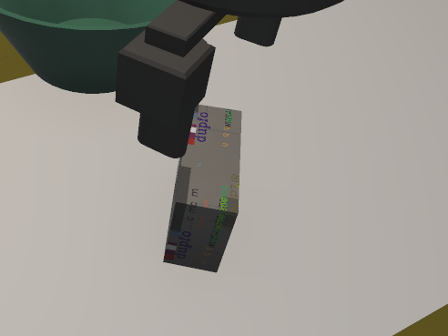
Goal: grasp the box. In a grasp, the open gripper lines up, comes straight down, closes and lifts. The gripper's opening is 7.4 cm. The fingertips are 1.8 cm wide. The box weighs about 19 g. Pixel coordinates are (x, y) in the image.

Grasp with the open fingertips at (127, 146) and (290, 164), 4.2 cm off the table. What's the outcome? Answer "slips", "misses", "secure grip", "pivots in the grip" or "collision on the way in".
secure grip
